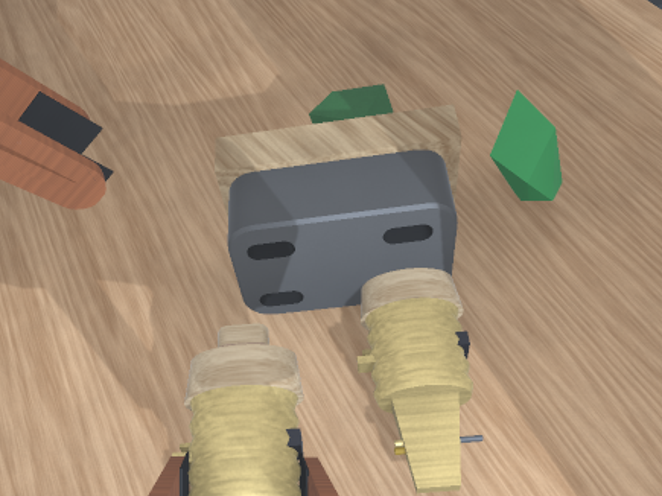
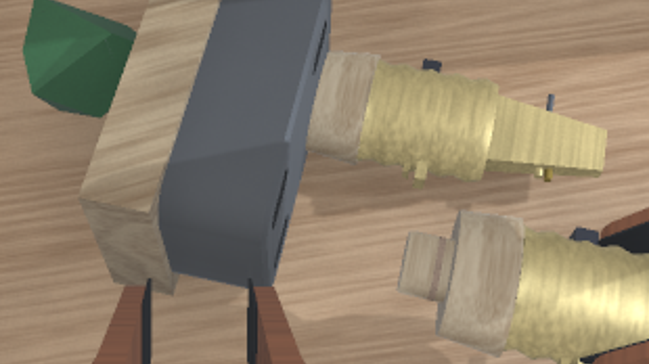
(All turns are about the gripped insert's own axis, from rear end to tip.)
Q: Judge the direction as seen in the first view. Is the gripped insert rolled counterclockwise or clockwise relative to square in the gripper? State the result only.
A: counterclockwise
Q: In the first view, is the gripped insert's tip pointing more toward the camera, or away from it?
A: away
